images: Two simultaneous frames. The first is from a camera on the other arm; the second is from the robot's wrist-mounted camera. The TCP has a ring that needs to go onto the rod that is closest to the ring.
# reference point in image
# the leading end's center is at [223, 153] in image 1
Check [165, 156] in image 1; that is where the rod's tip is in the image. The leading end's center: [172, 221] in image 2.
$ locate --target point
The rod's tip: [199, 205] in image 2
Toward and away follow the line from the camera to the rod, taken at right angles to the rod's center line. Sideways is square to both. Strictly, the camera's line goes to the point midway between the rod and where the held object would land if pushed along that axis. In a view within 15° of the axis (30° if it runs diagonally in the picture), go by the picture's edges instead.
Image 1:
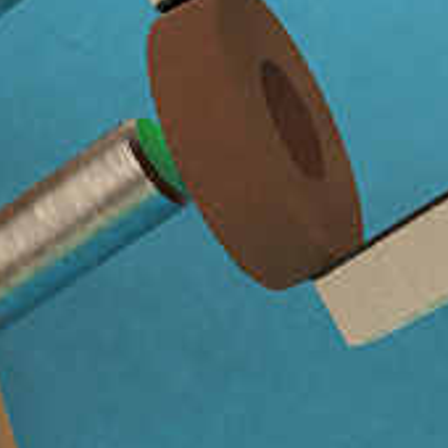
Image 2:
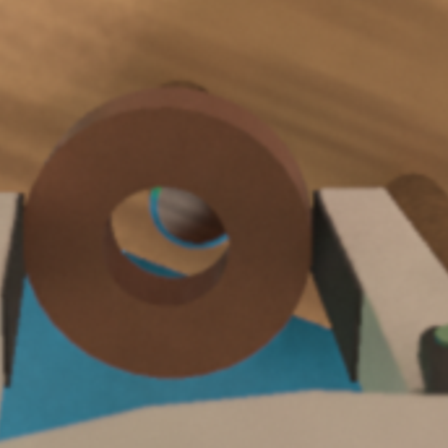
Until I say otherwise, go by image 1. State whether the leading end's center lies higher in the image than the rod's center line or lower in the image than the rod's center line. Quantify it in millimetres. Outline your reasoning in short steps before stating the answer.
Leading end at [223, 153], rod at [165, 156]
Gap along the axis ≈ 6.2 mm
Pushed straight on, it lands at [181, 183]
Its miss has a component of 31.3 px down in the image
Scale that way ≈ 8.78 px/mm
Offset = 31.3 / 8.78 = 3.6 mm
=> lower, 3.6 mm
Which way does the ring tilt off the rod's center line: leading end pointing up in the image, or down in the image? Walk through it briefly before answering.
Leading end at [223, 153]
10 mm back along its center line: [302, 116]
If it were straight, that would be at [295, 104]
The difference has a component of 13.5 px down in the image
At about 9.1 px/mm, that's 13.5 / 9.1 = 1.5 mm
Its rear end leans asin(1.5 / 10) = 9° that way, so its leading end points up in the image
=> up
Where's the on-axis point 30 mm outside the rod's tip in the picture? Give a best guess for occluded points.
[383, 3]
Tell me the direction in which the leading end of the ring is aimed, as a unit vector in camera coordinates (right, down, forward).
[-0.83, 0.35, 0.44]
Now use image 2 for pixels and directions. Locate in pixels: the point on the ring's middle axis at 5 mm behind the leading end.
[168, 236]
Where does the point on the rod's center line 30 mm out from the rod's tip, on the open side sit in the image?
[218, 292]
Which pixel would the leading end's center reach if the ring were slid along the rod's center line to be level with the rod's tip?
[169, 206]
